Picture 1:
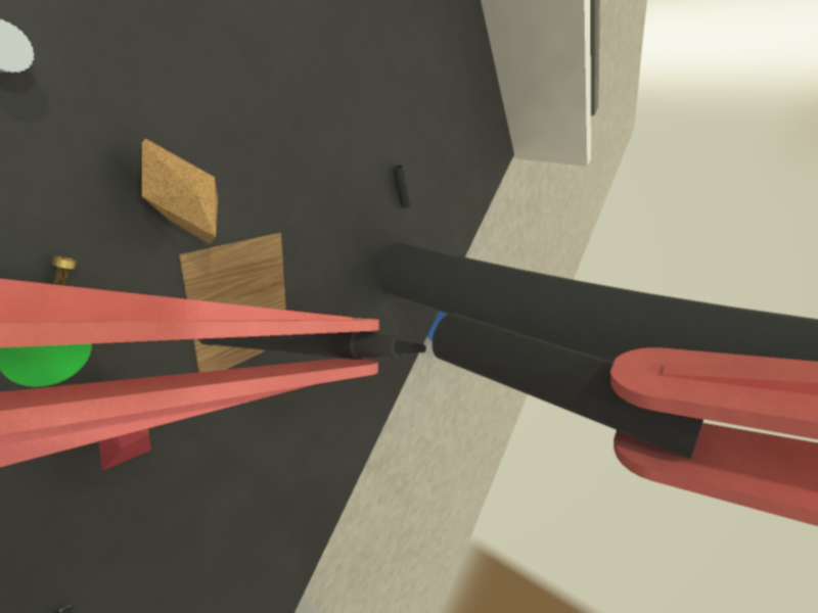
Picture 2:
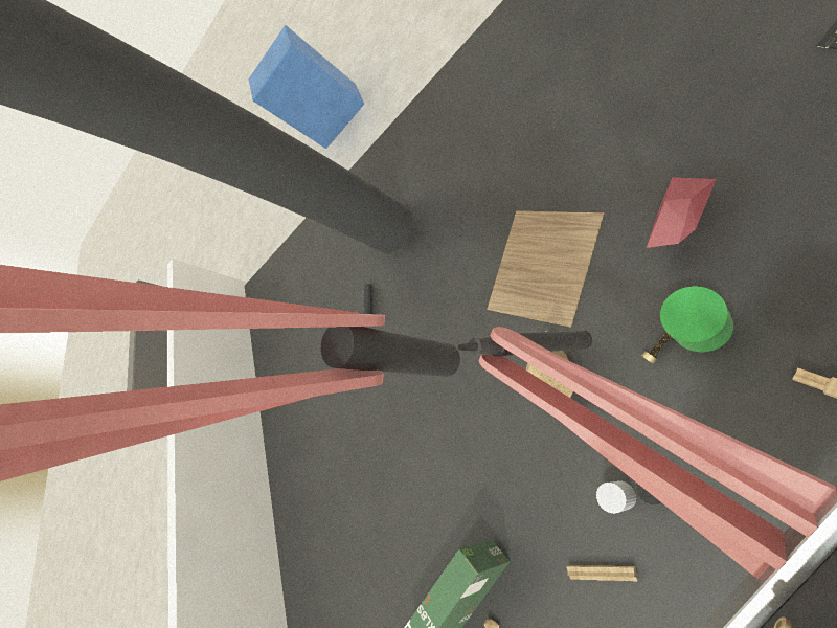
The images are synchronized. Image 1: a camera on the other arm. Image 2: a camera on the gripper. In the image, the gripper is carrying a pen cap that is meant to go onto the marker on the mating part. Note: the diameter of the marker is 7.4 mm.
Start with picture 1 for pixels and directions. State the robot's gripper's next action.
Tilt the pen cap's rear end 14 degrees toward the top of the picture and 6 degrees further from the camera, pivoting on its leading end. Shift the pen cap 3.6 mm toward the bottom of the picture and 2.3 mm further from the camera. Then push it straight on.
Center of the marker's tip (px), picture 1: [424, 348]
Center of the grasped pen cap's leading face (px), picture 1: [445, 335]
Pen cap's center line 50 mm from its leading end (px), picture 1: [671, 416]
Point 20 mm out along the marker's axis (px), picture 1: [497, 354]
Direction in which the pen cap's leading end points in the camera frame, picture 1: [-0.76, -0.25, 0.60]
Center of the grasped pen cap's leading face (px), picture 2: [446, 360]
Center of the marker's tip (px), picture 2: [460, 347]
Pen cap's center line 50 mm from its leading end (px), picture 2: [349, 346]
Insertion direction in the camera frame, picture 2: [0.74, 0.01, 0.67]
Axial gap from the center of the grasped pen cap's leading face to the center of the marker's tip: 7.2 mm
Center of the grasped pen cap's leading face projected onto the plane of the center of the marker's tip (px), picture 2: [459, 358]
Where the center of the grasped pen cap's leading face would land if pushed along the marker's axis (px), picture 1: [420, 334]
